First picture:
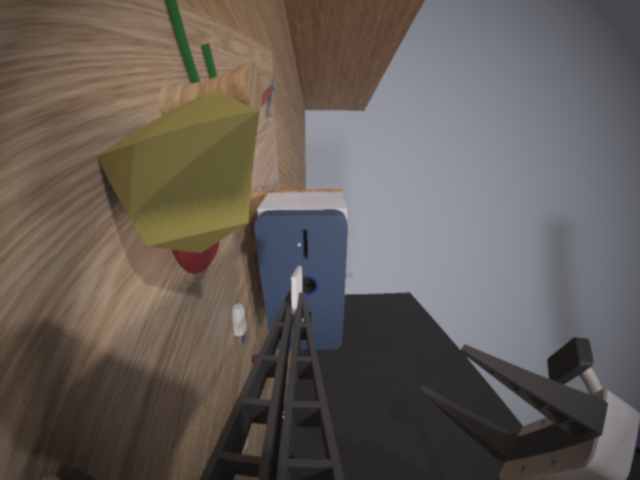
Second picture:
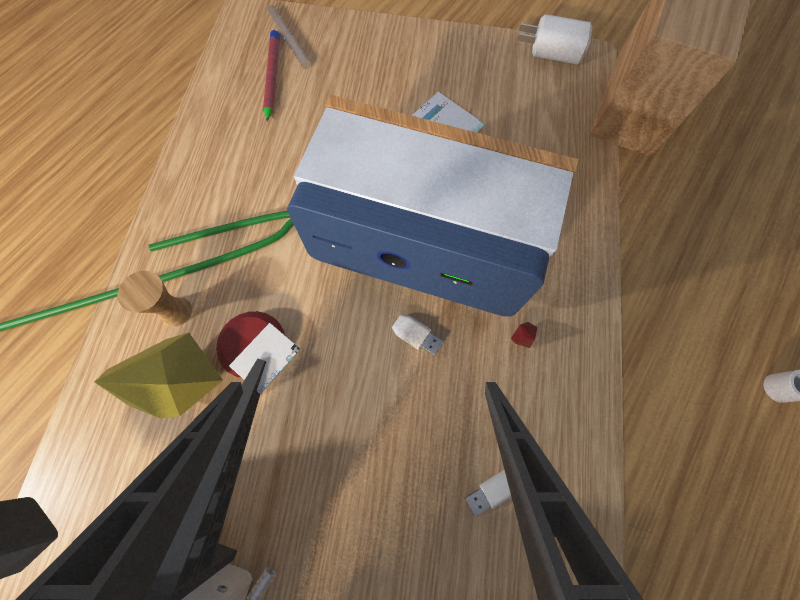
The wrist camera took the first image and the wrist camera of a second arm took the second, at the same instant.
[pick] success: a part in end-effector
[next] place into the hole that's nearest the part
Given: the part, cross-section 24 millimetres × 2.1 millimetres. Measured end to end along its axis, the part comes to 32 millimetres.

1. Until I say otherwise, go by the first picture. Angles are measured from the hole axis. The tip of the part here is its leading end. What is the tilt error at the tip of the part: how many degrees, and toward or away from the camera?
21.2° away from the camera
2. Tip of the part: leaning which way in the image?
Right
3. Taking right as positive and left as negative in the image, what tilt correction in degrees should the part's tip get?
-3.4°
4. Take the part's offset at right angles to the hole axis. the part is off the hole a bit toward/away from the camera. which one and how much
toward, 4.4 mm
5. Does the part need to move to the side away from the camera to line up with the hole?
Yes
